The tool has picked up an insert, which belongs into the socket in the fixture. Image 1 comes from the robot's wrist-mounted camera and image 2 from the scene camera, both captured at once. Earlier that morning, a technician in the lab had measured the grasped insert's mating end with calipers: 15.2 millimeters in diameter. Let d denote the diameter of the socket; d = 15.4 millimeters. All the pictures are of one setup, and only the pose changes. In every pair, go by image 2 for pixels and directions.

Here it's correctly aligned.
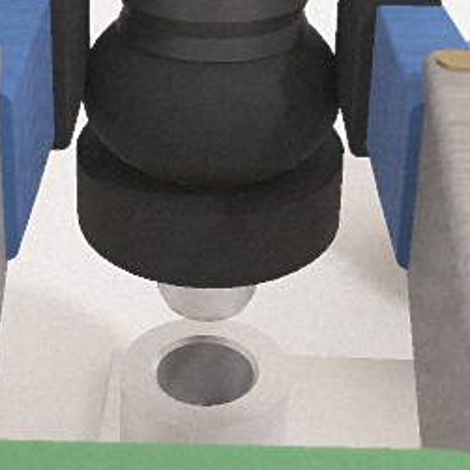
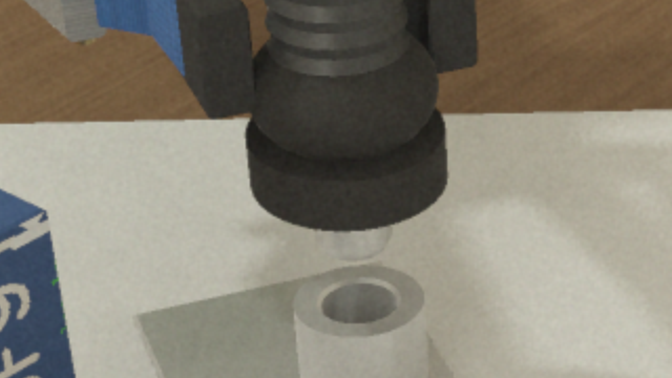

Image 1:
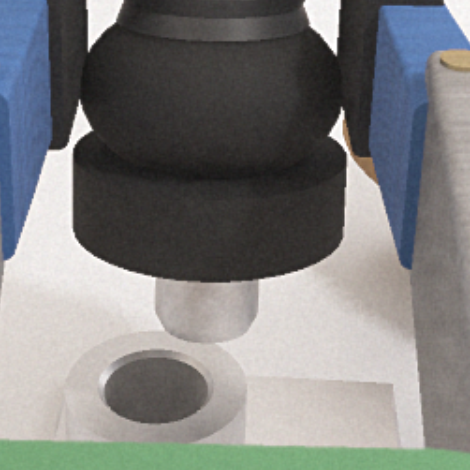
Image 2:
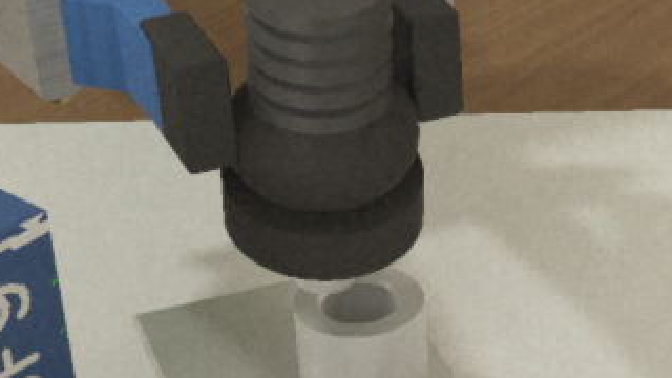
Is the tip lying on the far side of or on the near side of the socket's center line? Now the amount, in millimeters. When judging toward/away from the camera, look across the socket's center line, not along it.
Near side, 4 mm
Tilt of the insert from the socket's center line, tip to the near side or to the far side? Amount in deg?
Far side, 8°
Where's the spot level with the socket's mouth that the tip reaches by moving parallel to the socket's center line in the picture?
(329, 313)
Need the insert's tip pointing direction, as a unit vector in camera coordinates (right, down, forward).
[-0.08, 0.74, 0.67]
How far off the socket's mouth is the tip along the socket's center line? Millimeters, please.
10 mm

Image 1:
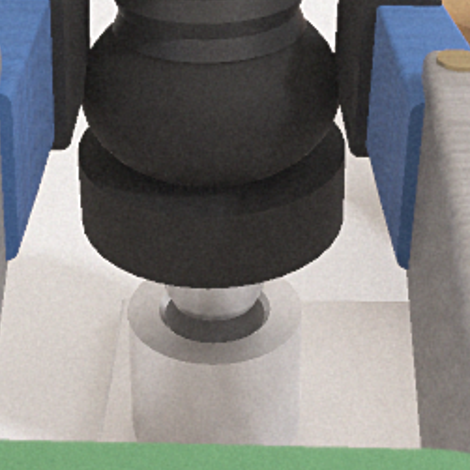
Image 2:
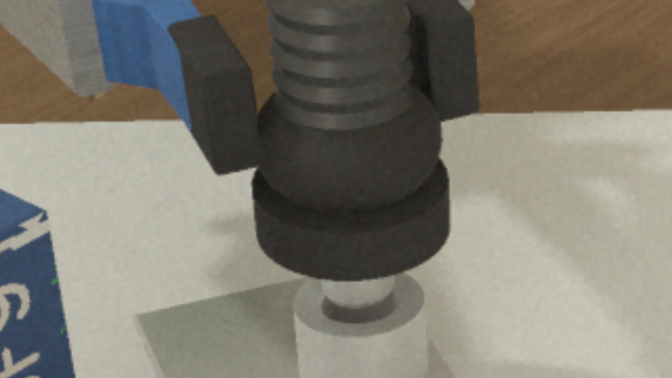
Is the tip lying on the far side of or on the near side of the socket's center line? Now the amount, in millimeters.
0 mm
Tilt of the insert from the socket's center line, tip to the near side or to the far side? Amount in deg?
0°
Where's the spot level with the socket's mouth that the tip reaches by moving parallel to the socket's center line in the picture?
(359, 300)
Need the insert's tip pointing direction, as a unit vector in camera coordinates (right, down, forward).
[-0.02, 0.82, 0.57]
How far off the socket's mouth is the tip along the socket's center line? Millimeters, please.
2 mm

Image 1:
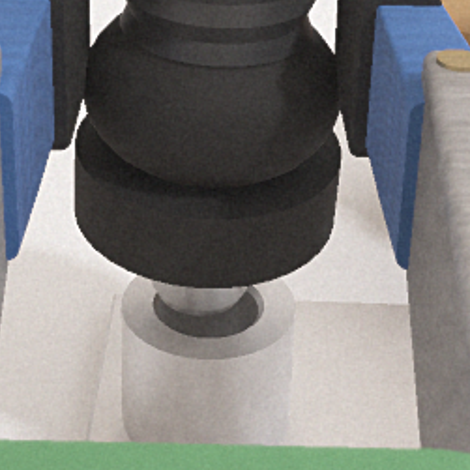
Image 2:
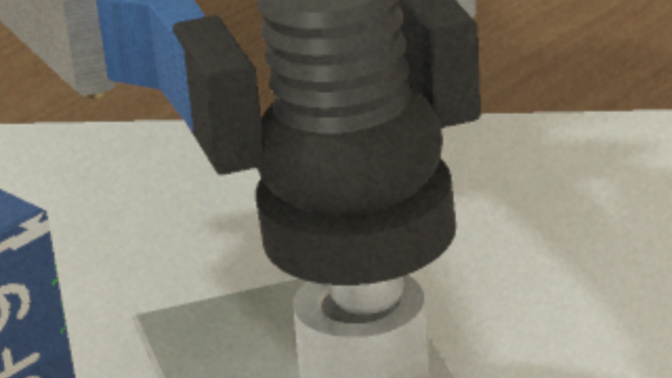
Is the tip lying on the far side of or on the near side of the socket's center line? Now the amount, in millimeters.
Near side, 1 mm
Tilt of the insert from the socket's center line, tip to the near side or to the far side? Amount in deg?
Near side, 2°
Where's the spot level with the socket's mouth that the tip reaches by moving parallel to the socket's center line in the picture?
(368, 302)
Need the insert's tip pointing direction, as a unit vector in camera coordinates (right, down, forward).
[0.04, 0.83, 0.55]
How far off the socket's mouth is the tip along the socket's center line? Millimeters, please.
1 mm

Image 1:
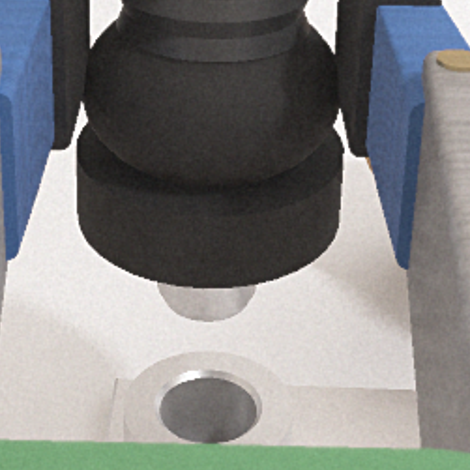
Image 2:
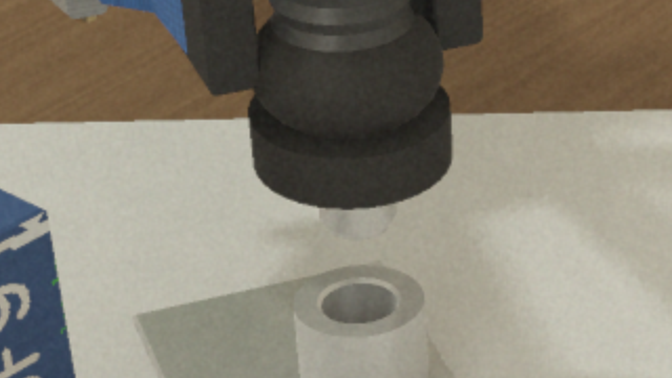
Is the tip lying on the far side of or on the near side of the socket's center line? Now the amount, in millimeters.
Near side, 1 mm
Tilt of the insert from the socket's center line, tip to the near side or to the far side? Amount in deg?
0°
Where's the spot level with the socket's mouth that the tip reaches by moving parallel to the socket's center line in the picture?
(364, 303)
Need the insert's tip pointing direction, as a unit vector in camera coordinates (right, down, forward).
[-0.01, 0.82, 0.57]
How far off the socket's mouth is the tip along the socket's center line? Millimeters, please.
19 mm

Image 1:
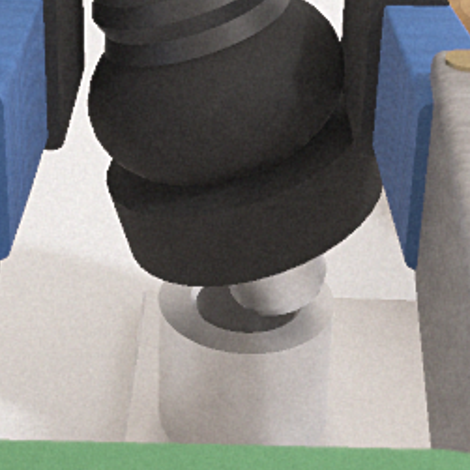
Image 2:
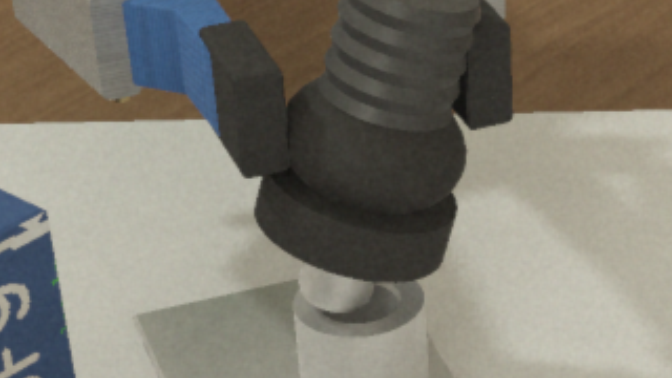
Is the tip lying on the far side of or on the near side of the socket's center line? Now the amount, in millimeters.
Near side, 1 mm
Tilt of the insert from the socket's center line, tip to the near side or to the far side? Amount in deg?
Near side, 4°
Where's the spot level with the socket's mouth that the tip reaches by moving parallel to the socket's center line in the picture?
(333, 305)
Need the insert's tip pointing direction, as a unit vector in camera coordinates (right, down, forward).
[-0.30, 0.85, 0.44]
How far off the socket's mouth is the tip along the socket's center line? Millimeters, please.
2 mm
